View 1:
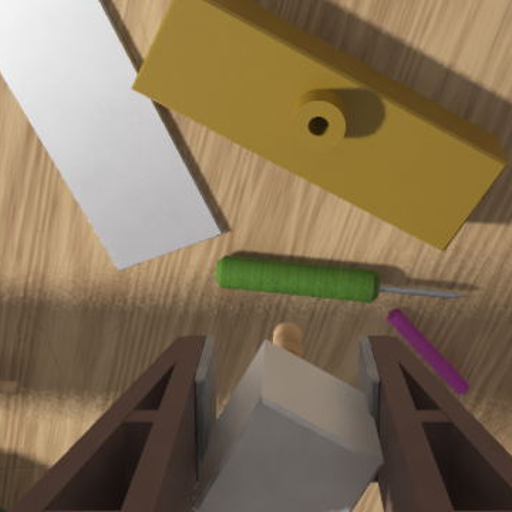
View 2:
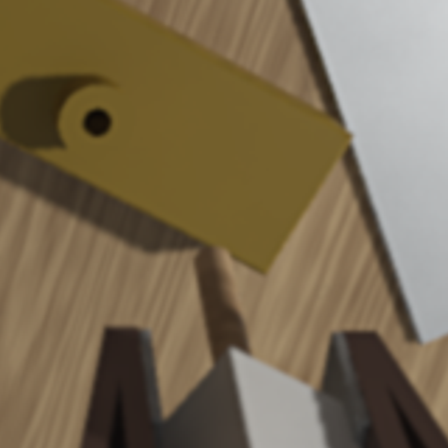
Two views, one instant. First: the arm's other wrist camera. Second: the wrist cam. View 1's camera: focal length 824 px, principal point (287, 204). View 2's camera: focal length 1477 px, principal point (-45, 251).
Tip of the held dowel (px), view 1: (287, 335)
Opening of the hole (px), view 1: (318, 126)
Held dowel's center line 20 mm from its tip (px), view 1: (287, 382)
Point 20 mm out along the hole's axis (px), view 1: (314, 156)
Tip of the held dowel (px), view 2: (211, 261)
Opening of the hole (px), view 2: (97, 122)
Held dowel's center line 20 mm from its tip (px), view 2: (232, 359)
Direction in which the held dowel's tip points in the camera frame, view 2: [0.02, -0.57, 0.82]
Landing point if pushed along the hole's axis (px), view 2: (103, 104)
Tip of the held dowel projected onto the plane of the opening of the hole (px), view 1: (314, 138)
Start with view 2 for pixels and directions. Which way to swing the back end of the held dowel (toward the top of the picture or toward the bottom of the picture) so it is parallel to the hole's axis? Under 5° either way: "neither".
Up
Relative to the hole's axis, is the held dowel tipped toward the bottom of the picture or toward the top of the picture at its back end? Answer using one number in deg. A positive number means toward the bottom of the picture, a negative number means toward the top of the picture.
16
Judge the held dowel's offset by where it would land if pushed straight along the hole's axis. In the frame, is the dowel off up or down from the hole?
up
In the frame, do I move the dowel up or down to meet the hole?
down
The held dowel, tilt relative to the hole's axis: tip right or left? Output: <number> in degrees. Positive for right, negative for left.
5
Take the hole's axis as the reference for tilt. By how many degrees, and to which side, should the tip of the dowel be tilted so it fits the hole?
5° to the left
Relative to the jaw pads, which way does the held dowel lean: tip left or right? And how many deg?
0°
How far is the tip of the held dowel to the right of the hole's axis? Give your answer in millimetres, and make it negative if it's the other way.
1.0
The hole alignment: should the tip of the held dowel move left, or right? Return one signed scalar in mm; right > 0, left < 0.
-1.0
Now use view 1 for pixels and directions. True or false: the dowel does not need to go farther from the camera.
True
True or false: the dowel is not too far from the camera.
False
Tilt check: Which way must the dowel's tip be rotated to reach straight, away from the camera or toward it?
The tip must be rotated 16° toward the camera.
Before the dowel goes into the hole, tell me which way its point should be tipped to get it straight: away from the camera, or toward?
Toward
